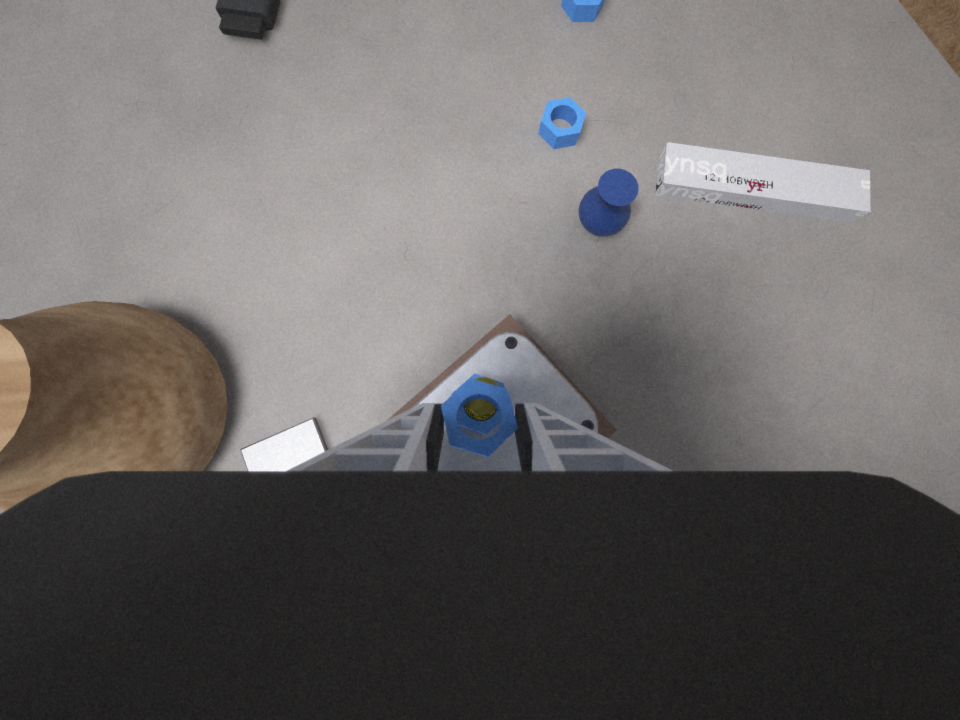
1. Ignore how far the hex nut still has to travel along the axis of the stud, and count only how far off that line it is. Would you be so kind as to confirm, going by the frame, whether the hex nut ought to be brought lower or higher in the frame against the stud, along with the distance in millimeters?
Higher, 6.2 mm
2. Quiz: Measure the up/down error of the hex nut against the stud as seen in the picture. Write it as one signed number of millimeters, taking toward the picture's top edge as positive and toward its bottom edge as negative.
-6.2 mm
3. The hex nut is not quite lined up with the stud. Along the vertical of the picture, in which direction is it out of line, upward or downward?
Downward
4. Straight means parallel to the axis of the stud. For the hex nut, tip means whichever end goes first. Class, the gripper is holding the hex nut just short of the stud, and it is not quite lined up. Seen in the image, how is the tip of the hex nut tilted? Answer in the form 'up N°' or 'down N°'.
down 3°
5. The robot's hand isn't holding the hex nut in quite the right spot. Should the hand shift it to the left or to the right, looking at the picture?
It should shift it to the right.
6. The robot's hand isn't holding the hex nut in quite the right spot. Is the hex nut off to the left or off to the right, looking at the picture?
It's off to the left.
